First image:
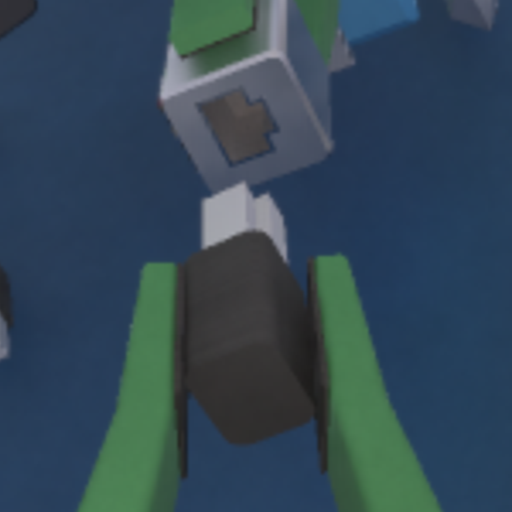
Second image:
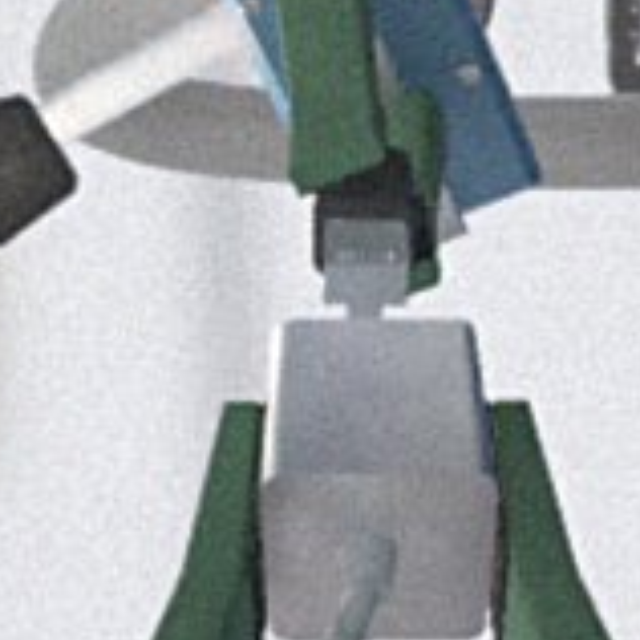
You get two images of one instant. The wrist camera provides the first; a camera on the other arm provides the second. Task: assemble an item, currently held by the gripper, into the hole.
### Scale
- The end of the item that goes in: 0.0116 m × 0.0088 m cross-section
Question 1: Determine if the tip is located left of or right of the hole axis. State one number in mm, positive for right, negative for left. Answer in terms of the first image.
2.1
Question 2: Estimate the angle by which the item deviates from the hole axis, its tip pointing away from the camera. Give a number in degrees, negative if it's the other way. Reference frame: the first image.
2.4
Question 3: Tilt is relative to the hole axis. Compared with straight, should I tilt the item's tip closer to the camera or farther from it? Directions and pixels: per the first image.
Closer to the camera.
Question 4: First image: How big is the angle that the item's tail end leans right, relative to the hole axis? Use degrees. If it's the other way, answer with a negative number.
4.0
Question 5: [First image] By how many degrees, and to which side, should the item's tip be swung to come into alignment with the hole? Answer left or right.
4.0 degrees, right
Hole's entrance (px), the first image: (236, 127)
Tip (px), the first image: (242, 219)
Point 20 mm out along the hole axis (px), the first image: (230, 194)
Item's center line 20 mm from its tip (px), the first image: (246, 303)
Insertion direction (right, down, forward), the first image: [0.10, -0.62, 0.78]
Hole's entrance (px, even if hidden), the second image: (366, 389)
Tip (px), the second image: (365, 285)
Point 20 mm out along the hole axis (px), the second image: (365, 300)
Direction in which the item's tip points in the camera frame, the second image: [-0.01, 0.50, -0.87]
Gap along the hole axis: 27.8 mm
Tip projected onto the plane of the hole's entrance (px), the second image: (367, 405)
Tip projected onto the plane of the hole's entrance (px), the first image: (248, 122)
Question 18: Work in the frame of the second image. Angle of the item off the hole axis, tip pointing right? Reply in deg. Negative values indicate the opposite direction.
0.2
